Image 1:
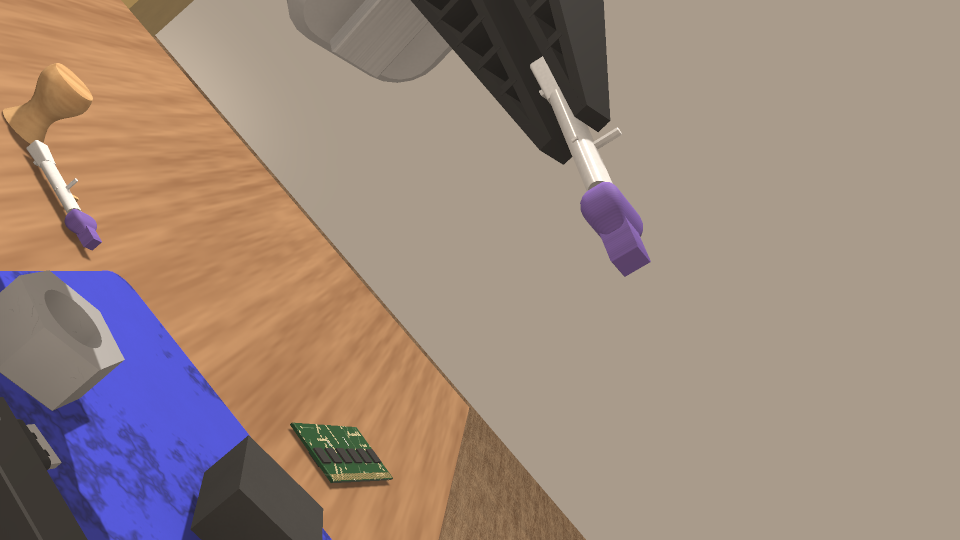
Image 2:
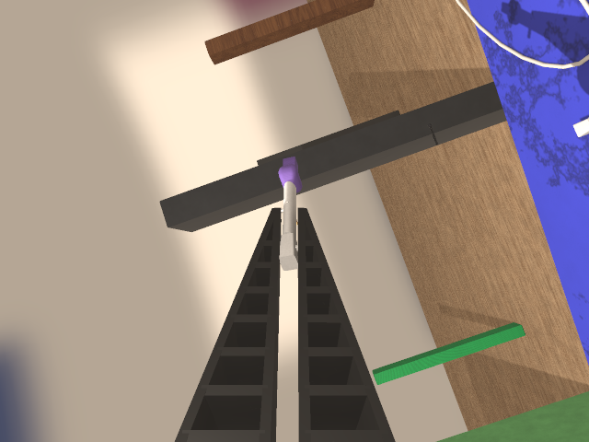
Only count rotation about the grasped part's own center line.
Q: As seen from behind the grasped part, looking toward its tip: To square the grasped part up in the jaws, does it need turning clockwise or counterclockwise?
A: Clockwise
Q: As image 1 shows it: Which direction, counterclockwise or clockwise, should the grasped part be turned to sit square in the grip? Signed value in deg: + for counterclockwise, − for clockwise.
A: +15
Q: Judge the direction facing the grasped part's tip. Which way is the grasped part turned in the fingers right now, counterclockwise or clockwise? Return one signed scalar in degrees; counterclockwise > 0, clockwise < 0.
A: -15
